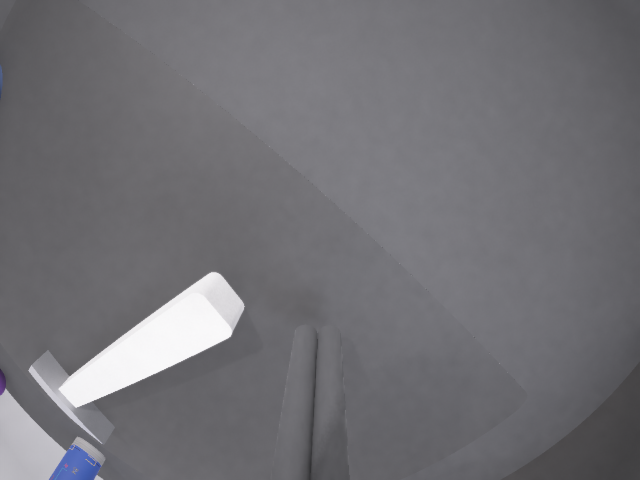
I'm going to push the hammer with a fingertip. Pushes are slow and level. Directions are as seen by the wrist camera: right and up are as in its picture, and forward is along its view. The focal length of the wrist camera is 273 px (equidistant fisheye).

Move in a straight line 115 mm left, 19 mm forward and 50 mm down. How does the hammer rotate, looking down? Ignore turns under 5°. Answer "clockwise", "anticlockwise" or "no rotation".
no rotation
